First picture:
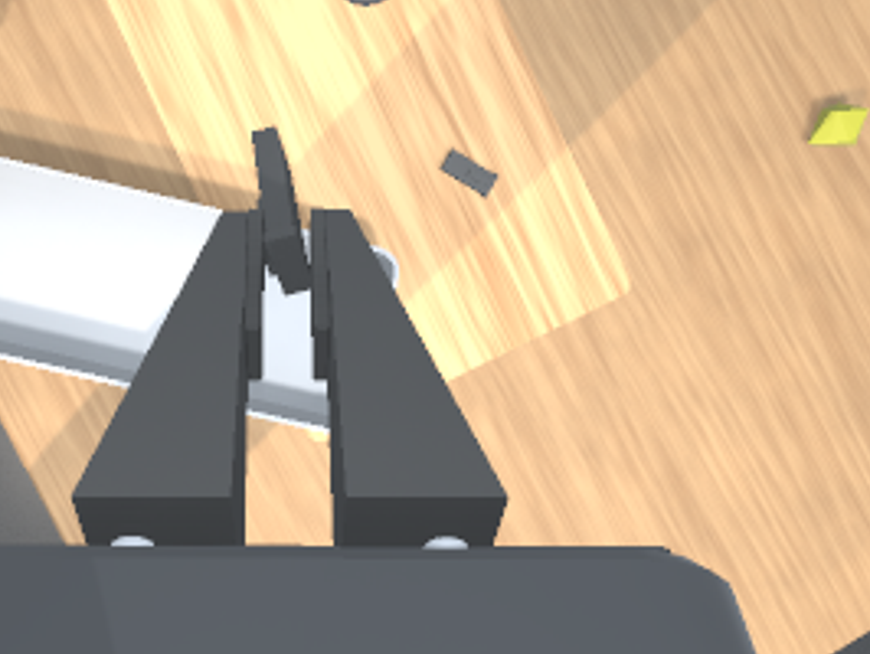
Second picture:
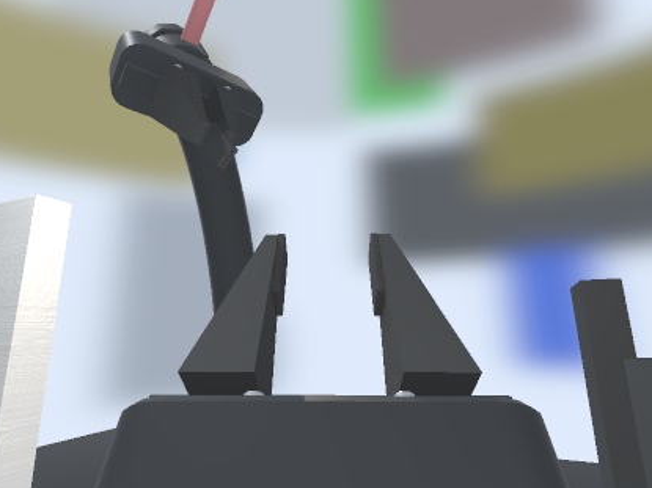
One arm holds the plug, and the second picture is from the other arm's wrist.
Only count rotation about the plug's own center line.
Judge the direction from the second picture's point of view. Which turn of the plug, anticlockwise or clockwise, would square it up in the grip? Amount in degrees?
anticlockwise, 13 degrees
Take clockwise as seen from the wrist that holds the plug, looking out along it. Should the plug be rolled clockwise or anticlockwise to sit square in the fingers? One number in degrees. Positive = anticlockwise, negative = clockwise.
-13
